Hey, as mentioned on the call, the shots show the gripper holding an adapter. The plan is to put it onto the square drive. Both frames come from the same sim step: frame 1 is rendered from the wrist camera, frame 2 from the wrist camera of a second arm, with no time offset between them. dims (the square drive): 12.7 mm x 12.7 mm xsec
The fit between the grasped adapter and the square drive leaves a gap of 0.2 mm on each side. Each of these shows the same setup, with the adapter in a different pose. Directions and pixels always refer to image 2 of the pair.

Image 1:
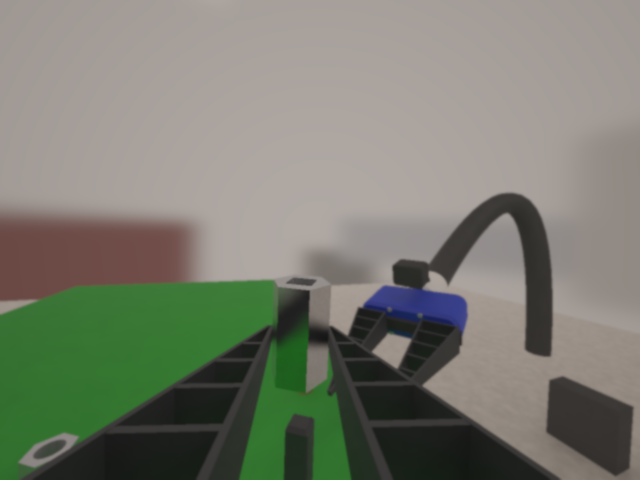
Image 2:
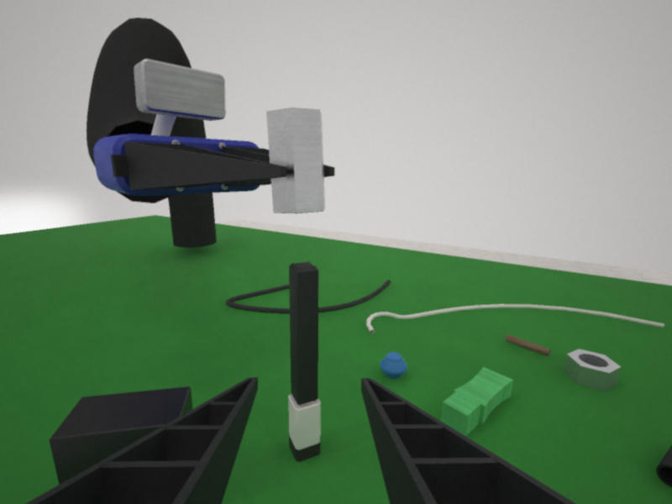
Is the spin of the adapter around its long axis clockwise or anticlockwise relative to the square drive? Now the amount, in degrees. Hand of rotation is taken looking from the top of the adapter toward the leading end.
anticlockwise, 3°

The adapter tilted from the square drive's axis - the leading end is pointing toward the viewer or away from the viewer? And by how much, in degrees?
toward, 3°

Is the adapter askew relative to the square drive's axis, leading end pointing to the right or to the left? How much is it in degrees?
right, 3°

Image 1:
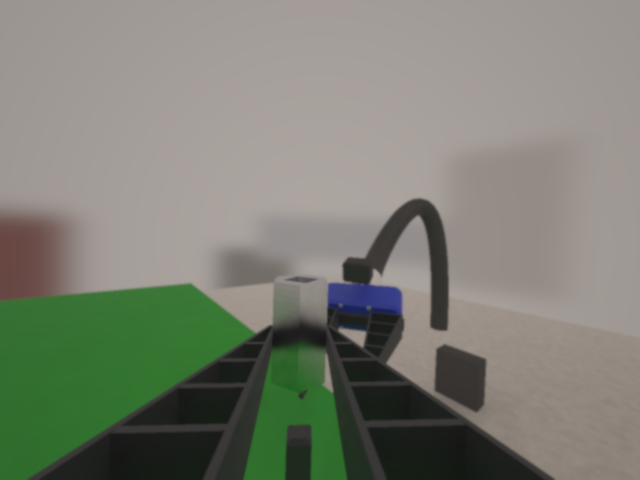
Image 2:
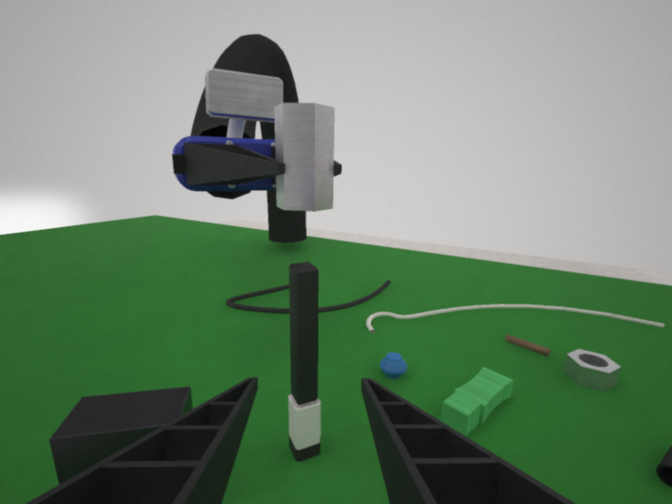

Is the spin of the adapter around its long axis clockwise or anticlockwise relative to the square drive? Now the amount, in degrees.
clockwise, 31°

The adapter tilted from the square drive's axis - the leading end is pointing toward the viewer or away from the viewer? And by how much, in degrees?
0°

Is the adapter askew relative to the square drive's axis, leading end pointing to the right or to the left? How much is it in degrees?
0°

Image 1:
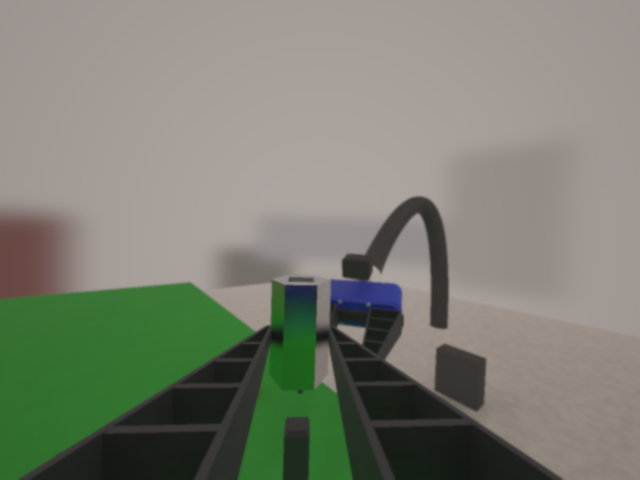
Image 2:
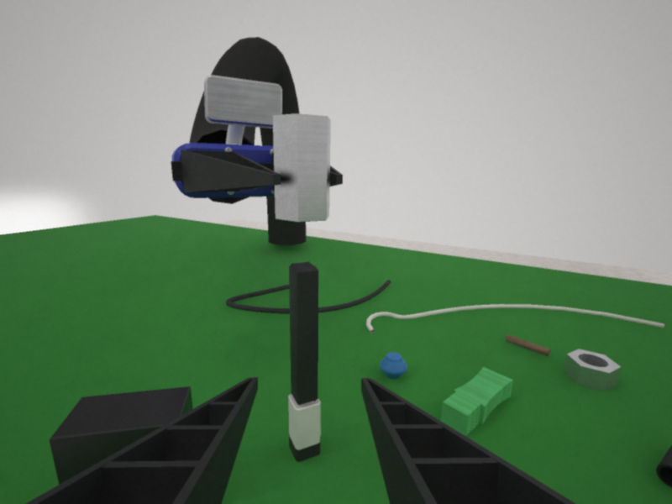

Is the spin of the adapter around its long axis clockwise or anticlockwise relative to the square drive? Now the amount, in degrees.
0°

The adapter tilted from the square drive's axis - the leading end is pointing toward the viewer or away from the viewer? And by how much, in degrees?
0°

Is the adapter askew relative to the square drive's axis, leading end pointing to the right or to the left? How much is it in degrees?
0°
